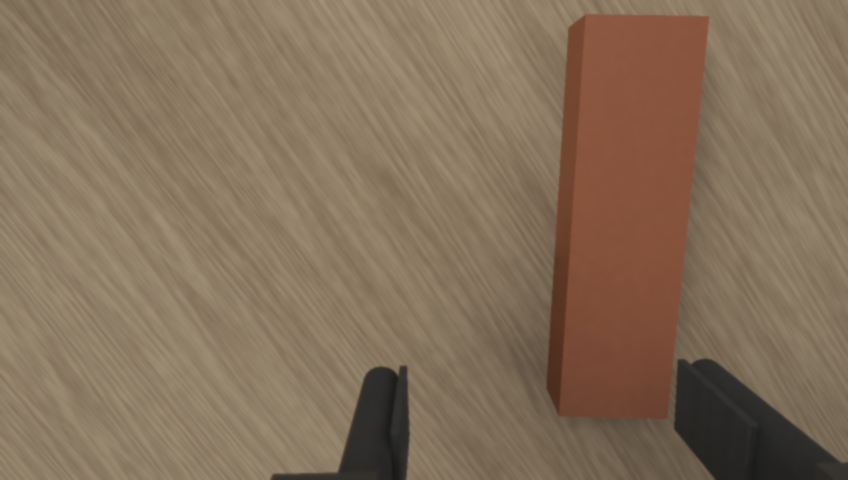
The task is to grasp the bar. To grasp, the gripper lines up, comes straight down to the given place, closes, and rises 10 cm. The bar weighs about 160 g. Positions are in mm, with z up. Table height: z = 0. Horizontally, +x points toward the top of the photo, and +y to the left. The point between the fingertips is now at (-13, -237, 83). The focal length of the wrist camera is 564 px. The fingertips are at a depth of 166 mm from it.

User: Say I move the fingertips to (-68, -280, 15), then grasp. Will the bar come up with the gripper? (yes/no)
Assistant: no

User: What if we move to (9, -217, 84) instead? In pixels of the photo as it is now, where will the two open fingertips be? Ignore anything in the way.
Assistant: (337, 328) and (610, 321)

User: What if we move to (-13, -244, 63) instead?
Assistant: (430, 371) and (668, 365)

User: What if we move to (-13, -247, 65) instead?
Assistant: (440, 374) and (681, 368)
